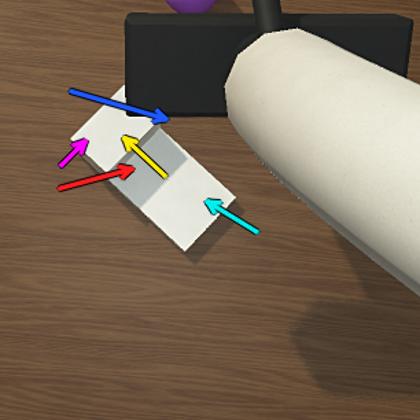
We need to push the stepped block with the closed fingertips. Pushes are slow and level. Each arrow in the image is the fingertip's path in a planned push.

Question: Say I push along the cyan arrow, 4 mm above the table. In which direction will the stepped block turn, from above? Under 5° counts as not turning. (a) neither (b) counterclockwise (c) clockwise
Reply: a

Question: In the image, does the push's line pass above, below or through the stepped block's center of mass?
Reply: Through it

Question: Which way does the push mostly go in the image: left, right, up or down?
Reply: left

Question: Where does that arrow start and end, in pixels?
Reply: From (256, 231) to (207, 201)
